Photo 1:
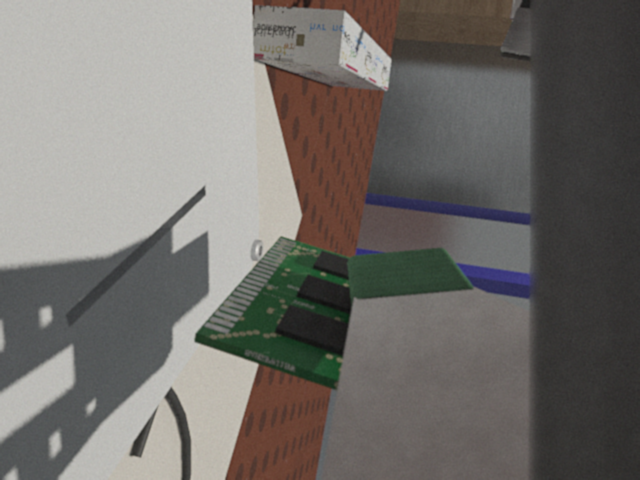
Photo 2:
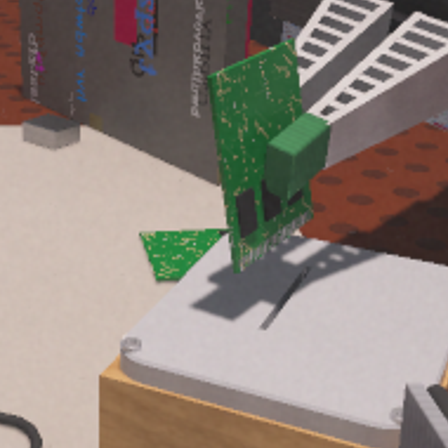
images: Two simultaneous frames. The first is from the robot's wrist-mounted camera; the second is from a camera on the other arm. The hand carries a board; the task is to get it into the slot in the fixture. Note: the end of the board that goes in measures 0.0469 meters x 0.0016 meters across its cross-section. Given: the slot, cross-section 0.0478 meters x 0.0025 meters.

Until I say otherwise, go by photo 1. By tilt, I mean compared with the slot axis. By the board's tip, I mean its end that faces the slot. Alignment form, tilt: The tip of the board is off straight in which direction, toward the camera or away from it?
The tip is off straight by 7° toward the camera.
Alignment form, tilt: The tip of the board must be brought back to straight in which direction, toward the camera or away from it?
The tip must be brought back 7° away from the camera.
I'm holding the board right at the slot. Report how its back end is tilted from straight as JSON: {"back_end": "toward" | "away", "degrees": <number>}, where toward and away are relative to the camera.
{"back_end": "away", "degrees": 7}
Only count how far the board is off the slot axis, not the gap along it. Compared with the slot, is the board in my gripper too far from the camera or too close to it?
It's too far from the camera.
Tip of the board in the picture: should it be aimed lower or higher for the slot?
lower
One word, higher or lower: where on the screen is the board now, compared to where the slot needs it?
lower
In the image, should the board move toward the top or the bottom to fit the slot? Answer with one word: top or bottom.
top
